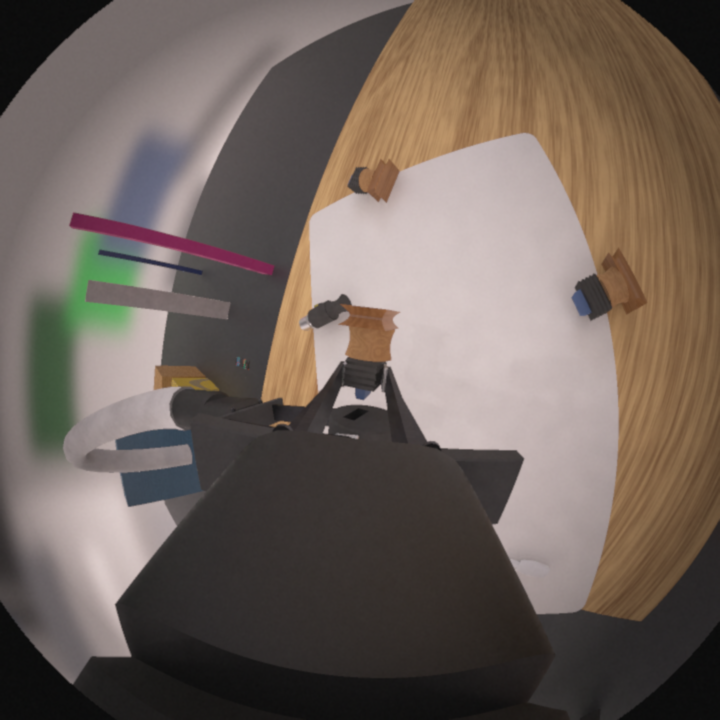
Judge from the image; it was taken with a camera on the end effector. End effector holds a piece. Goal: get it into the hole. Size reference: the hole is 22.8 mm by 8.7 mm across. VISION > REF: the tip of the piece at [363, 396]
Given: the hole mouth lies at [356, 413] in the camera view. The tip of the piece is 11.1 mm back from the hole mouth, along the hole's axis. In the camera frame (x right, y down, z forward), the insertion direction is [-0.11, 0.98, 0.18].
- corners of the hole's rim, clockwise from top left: [342, 417], [358, 407], [369, 410], [354, 420]
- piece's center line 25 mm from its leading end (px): [367, 360]
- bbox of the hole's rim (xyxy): [342, 407, 369, 420]
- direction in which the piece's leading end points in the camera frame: [-0.12, 0.98, 0.18]
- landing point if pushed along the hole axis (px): [361, 411]
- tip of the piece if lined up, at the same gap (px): [358, 398]
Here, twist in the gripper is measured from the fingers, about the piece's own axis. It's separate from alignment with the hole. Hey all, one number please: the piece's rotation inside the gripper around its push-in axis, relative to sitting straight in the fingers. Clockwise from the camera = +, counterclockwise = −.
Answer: 15°
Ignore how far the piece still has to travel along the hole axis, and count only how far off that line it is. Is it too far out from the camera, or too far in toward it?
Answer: Too far out from the camera, 6.3 mm.
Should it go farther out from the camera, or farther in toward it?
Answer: Farther in toward the camera, 6.3 mm.
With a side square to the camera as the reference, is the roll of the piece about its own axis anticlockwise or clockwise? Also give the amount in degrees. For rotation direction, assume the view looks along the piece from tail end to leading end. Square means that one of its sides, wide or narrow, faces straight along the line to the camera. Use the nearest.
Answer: 14° clockwise
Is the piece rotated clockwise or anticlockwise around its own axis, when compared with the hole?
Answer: anticlockwise
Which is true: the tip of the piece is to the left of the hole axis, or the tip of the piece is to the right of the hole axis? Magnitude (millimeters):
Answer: 3.4 mm right
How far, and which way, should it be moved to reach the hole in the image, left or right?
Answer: 3.4 mm left
